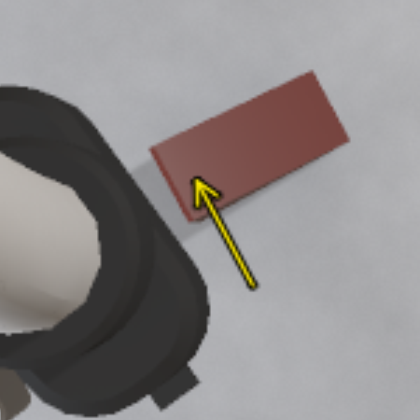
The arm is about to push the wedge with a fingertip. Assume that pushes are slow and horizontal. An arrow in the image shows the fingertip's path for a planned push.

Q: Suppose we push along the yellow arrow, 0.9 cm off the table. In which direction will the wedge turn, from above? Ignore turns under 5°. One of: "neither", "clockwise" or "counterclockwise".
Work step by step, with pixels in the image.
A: The push goes from (253, 285) to (197, 181).
In the image, it goes mostly up.
The center of mass is at (230, 157).
The push's line passes left of the center of mass.
Pushing up, left of the center of mass, turns it clockwise.
Answer: clockwise
